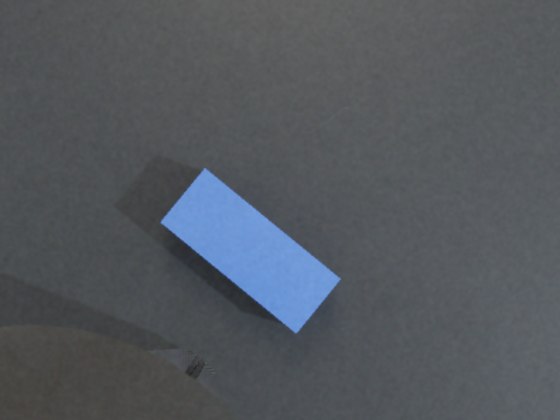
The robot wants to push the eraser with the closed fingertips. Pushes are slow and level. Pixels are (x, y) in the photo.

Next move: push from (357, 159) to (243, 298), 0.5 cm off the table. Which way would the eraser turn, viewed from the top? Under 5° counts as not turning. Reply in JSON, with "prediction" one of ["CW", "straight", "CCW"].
{"prediction": "CW"}
